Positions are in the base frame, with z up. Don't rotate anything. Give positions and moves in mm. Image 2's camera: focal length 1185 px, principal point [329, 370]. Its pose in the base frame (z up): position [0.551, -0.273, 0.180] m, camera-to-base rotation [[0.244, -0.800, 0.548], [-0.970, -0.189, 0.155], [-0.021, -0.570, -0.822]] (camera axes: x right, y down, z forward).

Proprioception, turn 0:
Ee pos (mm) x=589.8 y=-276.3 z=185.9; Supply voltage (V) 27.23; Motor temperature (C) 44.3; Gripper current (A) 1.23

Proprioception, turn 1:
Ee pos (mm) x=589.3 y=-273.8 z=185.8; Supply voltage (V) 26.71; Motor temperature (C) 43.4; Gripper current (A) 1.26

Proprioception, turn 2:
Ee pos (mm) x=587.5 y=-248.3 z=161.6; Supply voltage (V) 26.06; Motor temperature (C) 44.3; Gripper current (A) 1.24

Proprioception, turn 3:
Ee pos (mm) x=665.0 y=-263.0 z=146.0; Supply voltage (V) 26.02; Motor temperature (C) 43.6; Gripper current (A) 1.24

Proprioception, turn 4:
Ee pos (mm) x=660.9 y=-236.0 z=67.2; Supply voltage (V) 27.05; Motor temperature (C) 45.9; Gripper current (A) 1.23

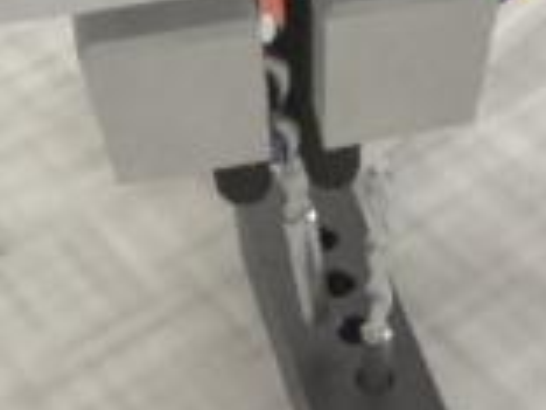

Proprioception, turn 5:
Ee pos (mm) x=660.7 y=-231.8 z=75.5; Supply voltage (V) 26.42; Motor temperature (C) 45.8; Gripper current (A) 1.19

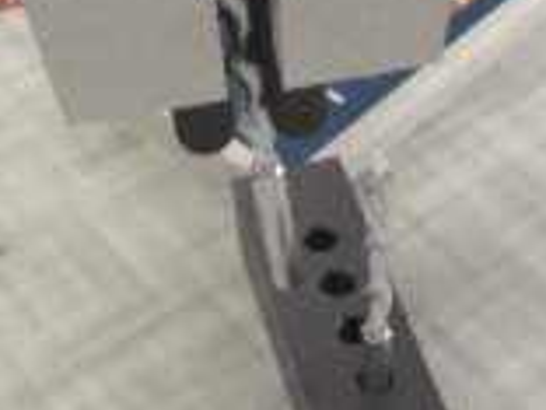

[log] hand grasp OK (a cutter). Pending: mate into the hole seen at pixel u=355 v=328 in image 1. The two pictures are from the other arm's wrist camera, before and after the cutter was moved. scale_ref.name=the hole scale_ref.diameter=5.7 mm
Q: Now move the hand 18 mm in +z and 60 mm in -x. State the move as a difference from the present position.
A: x=-60.0 y=0.0 z=18.0
